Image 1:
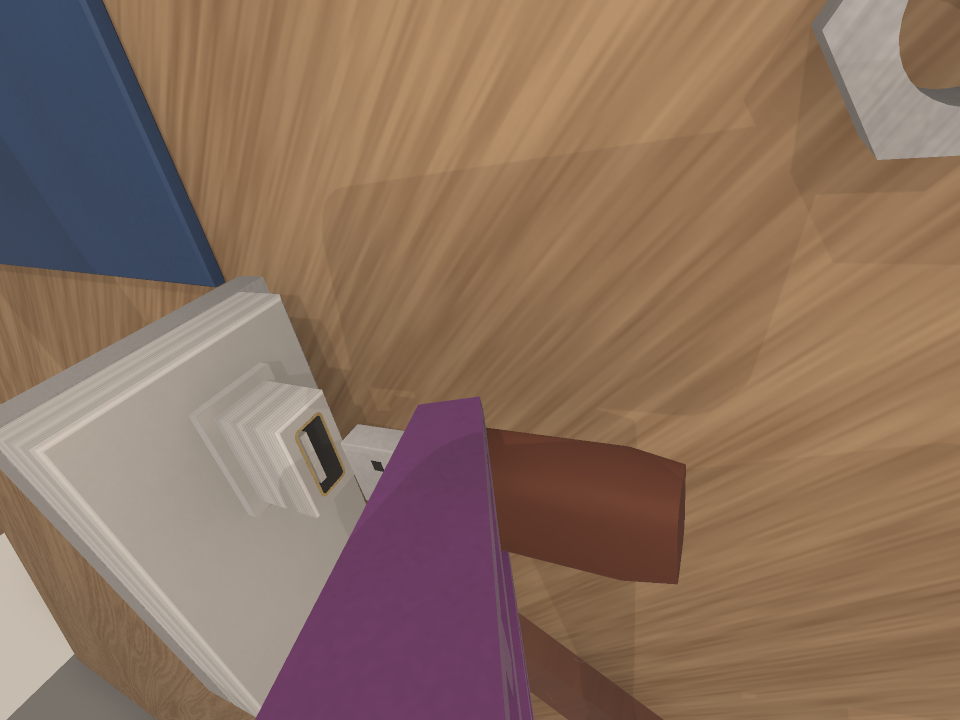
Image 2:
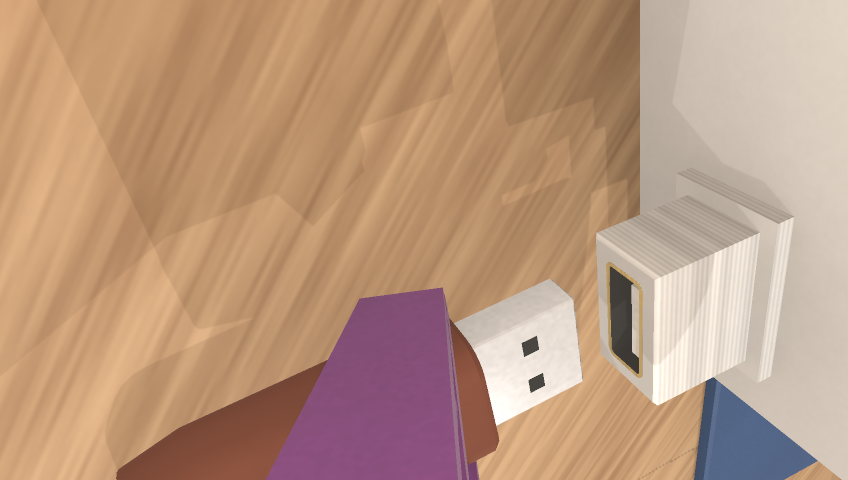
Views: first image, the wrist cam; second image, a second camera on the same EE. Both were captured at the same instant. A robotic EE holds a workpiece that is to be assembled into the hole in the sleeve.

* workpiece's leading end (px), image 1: (361, 462)
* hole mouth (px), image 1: (321, 455)
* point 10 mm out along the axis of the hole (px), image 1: (373, 467)
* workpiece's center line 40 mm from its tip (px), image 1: (631, 514)
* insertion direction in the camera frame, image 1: [-0.90, -0.10, 0.43]
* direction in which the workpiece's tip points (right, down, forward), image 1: [-0.89, -0.06, 0.45]
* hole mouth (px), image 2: (624, 321)
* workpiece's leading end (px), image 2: (567, 330)
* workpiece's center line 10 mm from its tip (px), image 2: (487, 370)
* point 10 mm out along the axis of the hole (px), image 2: (547, 357)
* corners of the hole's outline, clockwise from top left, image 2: (609, 264), (639, 287), (639, 375), (611, 350)
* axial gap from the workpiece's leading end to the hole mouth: 6.5 mm
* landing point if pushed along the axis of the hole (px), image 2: (617, 307)
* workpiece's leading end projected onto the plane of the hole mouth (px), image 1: (328, 455)
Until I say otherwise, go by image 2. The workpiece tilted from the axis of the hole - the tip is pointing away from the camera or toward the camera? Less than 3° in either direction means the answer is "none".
none
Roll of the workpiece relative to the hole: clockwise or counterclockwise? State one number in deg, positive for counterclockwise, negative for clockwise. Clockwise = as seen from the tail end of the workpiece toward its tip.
0.1
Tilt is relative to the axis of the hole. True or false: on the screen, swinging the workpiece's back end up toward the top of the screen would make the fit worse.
False
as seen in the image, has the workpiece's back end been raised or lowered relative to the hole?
it's been lowered.
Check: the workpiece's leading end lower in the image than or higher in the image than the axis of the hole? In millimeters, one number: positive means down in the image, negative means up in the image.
-1.6
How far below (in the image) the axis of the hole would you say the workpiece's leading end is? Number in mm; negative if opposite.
-1.6
